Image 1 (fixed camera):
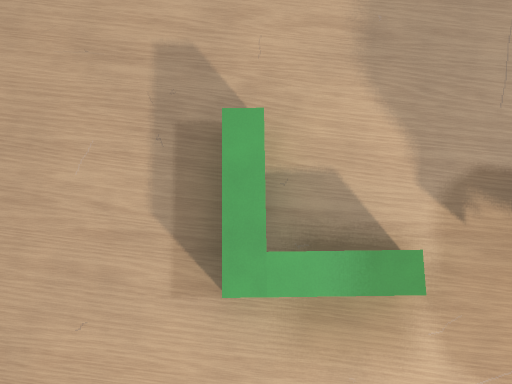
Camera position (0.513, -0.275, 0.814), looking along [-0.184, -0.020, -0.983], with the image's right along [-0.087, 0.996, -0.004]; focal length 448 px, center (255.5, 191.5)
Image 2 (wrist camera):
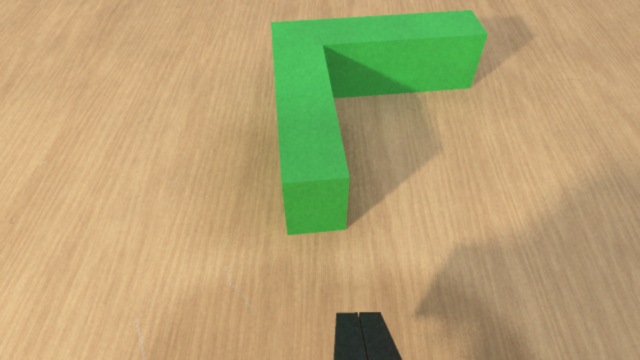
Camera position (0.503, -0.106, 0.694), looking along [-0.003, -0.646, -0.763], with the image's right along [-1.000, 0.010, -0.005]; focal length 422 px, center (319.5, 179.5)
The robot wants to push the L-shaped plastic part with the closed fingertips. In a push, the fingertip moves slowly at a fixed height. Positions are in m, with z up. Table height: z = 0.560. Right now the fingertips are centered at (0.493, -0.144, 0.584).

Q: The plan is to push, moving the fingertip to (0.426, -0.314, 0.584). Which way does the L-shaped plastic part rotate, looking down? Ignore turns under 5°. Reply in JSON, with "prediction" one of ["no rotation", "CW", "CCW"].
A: {"prediction": "CCW"}

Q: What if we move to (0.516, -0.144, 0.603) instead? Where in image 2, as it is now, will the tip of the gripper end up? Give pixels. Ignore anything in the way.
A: (260, 312)

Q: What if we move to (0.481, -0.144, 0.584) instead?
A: (407, 342)

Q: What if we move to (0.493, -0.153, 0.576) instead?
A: (354, 321)

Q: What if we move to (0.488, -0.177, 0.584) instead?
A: (367, 235)

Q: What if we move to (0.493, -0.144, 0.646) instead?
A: (385, 193)
